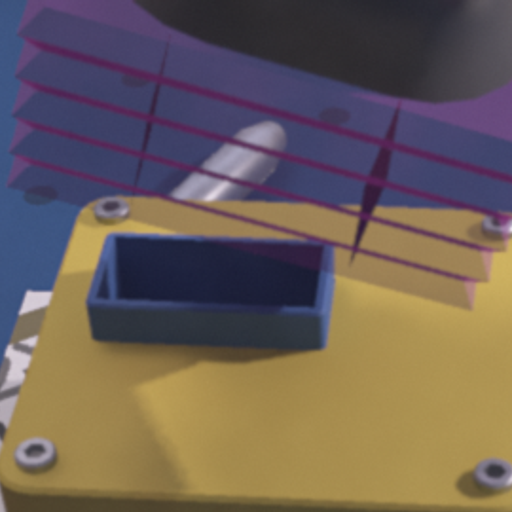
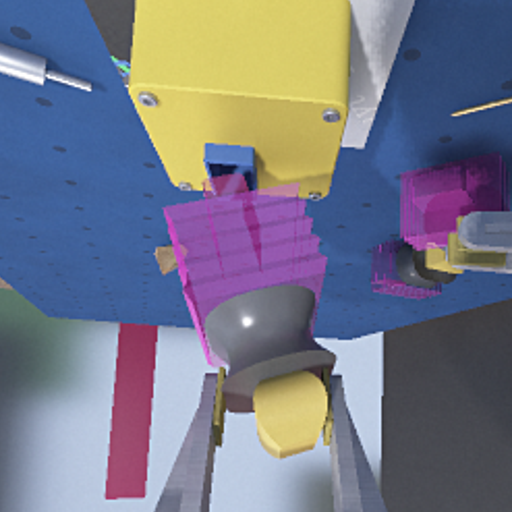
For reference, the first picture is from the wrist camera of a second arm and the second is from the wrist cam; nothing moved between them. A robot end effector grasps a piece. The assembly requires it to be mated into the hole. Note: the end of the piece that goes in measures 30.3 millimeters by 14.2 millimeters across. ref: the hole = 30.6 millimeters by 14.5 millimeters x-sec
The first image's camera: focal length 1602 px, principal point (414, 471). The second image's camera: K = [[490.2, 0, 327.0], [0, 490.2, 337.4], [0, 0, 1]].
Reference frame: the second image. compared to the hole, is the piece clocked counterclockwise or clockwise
clockwise

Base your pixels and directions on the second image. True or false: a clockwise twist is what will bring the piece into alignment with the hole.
False

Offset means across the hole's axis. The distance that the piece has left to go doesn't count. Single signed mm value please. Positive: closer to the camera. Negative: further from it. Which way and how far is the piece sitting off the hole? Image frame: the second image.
5.0

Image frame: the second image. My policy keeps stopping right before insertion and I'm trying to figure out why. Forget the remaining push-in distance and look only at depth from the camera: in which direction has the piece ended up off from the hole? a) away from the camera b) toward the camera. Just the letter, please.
b

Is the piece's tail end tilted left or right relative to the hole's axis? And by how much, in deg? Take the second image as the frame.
right, 16°

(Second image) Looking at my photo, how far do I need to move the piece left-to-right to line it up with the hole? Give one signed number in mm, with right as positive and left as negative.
+2.3 mm

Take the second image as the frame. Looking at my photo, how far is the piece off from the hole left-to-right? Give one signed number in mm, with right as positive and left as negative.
-2.3 mm

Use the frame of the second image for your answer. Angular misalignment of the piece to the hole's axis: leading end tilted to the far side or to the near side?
far side
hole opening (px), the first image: (212, 271)
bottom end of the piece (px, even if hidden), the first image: (246, 210)
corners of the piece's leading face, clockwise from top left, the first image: (158, 148), (347, 200), (334, 273), (139, 221)
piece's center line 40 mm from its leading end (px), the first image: (305, 19)
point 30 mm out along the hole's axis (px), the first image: (194, 85)
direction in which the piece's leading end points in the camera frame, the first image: [-0.26, 0.42, 0.87]
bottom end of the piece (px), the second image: (225, 201)
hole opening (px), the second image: (232, 183)
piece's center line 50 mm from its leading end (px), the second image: (260, 321)
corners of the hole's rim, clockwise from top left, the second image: (207, 163), (249, 166), (253, 201), (217, 198)
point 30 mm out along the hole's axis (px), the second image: (228, 260)
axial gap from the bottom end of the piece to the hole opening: 9.4 mm
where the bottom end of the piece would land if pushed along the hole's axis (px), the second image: (226, 177)
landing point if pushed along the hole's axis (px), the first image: (250, 265)

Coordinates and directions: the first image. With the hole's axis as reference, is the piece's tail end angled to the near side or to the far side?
near side
